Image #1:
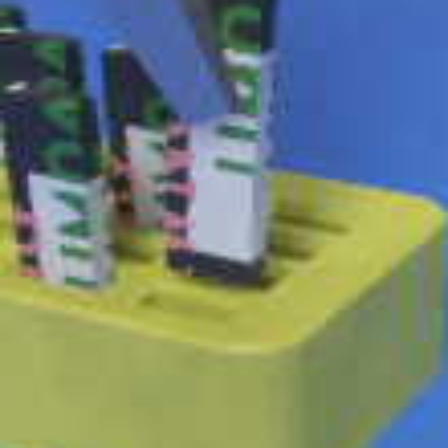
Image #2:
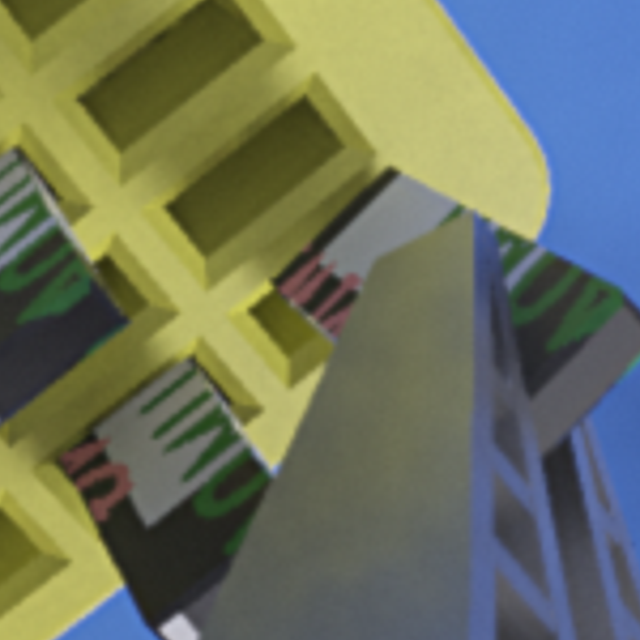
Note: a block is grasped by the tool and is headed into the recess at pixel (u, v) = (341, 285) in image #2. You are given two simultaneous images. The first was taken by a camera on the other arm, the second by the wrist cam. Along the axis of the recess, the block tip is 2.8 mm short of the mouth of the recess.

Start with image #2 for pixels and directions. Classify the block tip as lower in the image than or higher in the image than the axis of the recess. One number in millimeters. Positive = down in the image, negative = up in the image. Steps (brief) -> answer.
Tip at [344, 240], recess at [341, 285]
Gap along the axis ≈ 2.8 mm
Pushed straight in, it lands at [335, 231]
Its miss has a component of 53.8 px up in the image
Scale that way ≈ 9.44 px/mm
Offset = 53.8 / 9.44 = 5.7 mm
Answer: -5.7
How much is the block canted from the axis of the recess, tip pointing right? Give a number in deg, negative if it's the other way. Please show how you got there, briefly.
Tip at [344, 240]
50 mm back along its center line: [550, 379]
If it were straight, that would be at [558, 441]
The difference has a component of 7.4 px left
At about 12.35 px/mm, that's 7.4 / 12.35 = 0.6 mm
Its tail end leans asin(0.6 / 50) = 1° that way, so its tip points right
Answer: 1
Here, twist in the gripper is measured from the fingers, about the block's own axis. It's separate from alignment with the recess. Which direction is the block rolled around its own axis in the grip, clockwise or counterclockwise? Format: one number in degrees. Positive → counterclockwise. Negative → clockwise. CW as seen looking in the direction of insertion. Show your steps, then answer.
Across its tip, its midline runs from [291, 292] to [397, 188]
Square in the fingers, that would run from [287, 288] to [401, 193]
So it's rolled about 5° counterclockwise
Answer: 5
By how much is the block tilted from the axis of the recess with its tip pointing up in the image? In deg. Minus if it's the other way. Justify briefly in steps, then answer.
Tip at [344, 240]
50 mm back along its center line: [550, 379]
If it were straight, that would be at [558, 441]
The difference has a component of 61.8 px up in the image
At about 11.95 px/mm, that's 61.8 / 11.95 = 5.2 mm
Its tail end leans asin(5.2 / 50) = 6° that way, so its tip points down in the image
Answer: -6
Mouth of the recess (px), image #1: [184, 298]
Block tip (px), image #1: [213, 276]
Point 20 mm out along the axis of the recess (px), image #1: [176, 188]
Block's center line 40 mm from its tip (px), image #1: [221, 43]
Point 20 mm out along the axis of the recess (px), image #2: [412, 356]
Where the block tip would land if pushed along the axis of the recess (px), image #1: [214, 291]
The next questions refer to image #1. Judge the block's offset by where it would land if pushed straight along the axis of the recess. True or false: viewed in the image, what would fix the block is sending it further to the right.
False
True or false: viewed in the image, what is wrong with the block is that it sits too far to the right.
True
